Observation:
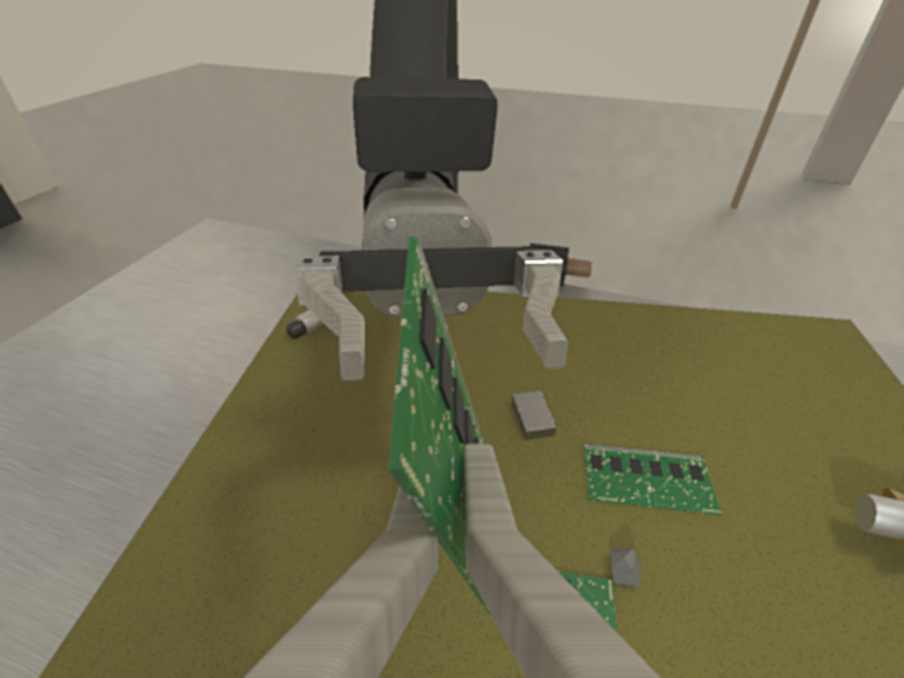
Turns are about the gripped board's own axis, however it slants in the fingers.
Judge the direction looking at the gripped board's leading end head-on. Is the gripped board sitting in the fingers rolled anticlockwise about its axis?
no
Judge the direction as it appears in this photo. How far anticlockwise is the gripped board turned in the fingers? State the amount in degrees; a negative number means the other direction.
11.7
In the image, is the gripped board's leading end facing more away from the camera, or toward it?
away
